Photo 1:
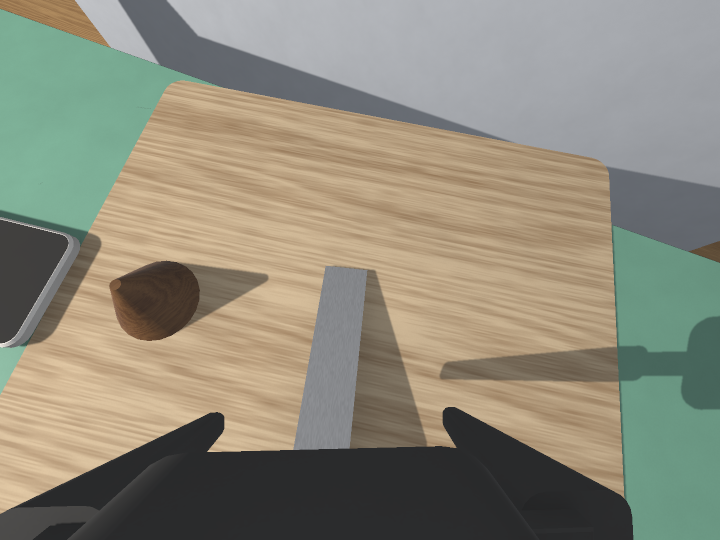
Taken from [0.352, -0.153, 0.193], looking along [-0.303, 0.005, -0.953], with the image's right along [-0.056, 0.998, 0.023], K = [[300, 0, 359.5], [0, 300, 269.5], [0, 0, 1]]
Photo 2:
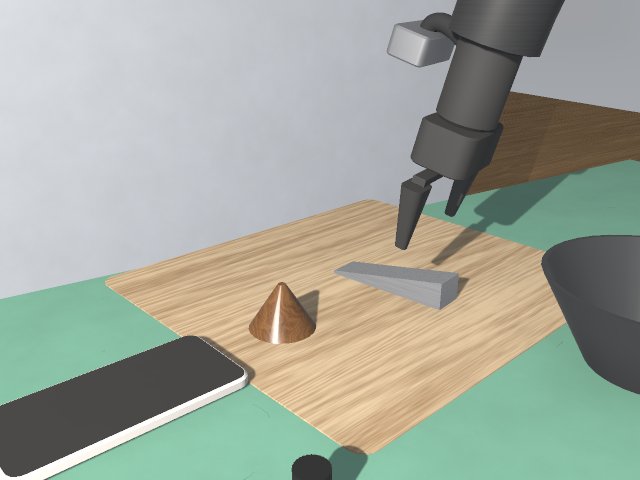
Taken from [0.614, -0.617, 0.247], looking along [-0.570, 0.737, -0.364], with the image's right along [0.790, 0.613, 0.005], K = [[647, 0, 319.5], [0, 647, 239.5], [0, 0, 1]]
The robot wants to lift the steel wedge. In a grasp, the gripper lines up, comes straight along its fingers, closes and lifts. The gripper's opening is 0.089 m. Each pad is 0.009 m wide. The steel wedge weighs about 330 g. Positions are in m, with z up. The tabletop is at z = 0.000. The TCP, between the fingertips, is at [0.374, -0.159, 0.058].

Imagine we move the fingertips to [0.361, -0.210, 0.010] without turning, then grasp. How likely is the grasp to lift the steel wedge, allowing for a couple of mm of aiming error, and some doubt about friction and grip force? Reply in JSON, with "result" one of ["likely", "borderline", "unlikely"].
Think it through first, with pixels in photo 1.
Open fingertips: [174, 377] and [331, 374]
Their height above the table: 0.010 m
Way in: a finger hits the steel wedge at [333, 385].
Answer: {"result": "unlikely"}

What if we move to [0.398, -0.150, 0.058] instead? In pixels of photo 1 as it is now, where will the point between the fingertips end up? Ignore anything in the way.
[354, 491]

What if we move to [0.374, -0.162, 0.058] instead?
[327, 419]
